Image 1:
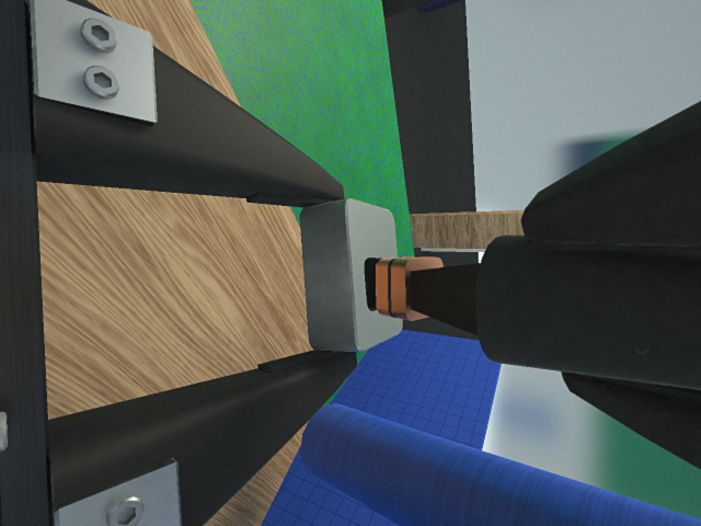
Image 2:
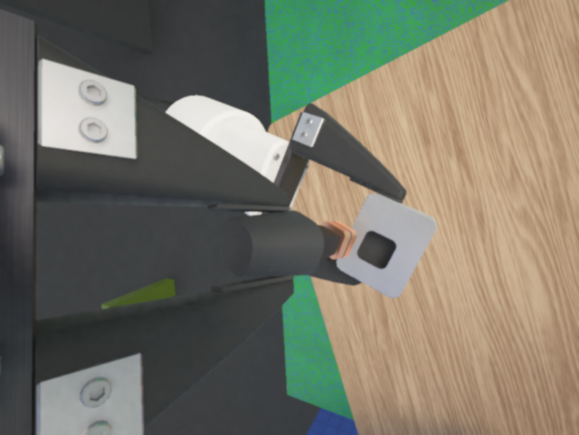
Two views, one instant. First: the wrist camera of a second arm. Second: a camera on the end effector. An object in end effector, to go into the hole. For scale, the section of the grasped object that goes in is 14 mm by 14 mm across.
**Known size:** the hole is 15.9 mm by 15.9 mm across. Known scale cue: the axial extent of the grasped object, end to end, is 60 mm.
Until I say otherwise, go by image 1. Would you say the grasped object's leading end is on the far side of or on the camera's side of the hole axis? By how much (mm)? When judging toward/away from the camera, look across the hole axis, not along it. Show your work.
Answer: Image 1: tip at (394, 285), hole at (376, 283)
Image 2: tip at (342, 239), hole at (376, 249)
Let g be the gap along the axis, d the offset away from image 1's camera, and s the offset downward in image 1
s ≈ 0.7 mm
In image 1 it looks 4.4 mm out along the axis: 0.9 g + 0.43 d = 4.4
In image 2 it looks -14.5 mm across the axis (right is positive): 0.97 d + 0.24 s = -14.5
Solving: g = 12.1 mm, d = -15.1 mm
Answer: 15.1 mm to the camera's side

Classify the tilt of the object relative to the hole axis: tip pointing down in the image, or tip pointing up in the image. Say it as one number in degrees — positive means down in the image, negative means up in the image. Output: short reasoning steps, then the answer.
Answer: Tip at (394, 285)
50 mm back along its center line: (650, 309)
If it were straight, that would be at (647, 270)
The difference has a component of 33.9 px down in the image
At about 6.13 px/mm, that's 33.9 / 6.13 = 5.5 mm
Its rear end leans asin(5.5 / 50) = 6° that way, so its tip points up in the image
Answer: -6

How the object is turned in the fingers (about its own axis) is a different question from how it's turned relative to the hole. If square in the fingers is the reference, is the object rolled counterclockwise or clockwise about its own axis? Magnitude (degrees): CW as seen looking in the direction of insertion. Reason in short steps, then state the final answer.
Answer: Across its tip, its midline runs from (394, 258) to (395, 311)
Square in the fingers, that would run from (384, 263) to (403, 305)
So it's rolled about 31° clockwise
Answer: 31° clockwise

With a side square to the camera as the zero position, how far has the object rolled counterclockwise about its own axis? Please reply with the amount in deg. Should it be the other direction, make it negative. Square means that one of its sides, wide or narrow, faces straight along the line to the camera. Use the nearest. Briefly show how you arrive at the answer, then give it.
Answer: Across its tip, its midline runs from (394, 258) to (395, 311)
Square to the camera, that would run from (396, 259) to (392, 311)
So it's rolled about 9° counterclockwise
Answer: +9

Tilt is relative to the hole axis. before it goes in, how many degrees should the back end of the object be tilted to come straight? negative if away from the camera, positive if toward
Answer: -21°
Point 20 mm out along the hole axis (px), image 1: (441, 279)
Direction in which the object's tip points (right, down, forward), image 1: [-0.64, -0.02, 0.77]
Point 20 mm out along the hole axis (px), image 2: (368, 257)
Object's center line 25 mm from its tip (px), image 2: (306, 241)
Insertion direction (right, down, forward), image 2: [0.43, -0.06, 0.90]
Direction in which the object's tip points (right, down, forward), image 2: [0.72, 0.01, 0.69]
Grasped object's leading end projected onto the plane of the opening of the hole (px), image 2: (348, 236)
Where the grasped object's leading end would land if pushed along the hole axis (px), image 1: (353, 287)

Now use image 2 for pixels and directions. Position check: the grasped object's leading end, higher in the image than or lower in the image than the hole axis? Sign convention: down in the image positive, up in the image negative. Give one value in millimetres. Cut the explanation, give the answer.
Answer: -6.1

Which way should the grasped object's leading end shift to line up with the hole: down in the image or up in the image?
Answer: Down
